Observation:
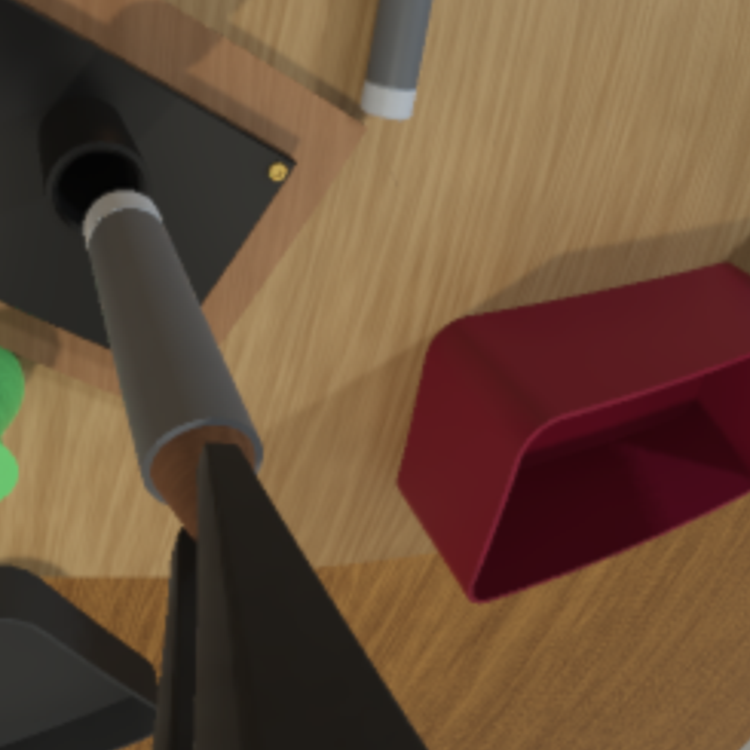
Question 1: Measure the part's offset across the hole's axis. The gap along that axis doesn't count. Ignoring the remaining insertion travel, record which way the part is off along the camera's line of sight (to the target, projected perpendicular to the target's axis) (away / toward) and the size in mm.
Away, 4.4 mm
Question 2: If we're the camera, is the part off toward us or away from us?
away from us
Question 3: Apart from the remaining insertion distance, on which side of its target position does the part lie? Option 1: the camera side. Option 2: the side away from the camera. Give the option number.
2
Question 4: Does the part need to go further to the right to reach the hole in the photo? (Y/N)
N
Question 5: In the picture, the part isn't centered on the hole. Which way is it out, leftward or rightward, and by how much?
Rightward, 2.7 mm
